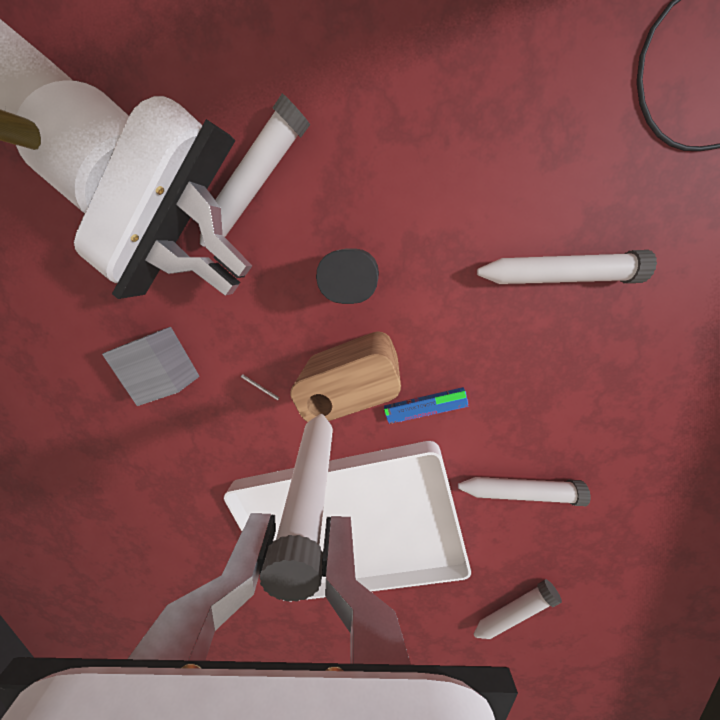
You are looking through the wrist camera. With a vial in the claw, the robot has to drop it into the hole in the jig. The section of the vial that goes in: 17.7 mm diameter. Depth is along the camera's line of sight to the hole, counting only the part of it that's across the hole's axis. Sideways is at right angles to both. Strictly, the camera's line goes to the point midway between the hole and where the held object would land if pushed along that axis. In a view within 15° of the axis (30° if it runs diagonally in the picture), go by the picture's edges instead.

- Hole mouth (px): (319, 405)
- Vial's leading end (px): (321, 416)
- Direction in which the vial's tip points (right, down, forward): [-0.02, -0.37, 0.93]
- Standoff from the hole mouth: 10.6 mm
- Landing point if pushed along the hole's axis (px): (323, 409)
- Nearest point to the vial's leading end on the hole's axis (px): (316, 413)

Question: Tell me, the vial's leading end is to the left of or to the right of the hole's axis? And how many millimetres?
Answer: 3.7 mm right

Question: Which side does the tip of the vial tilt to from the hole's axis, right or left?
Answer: Left

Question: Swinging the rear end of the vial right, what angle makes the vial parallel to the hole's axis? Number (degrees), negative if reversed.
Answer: -4.9
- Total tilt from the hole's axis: 5.1°
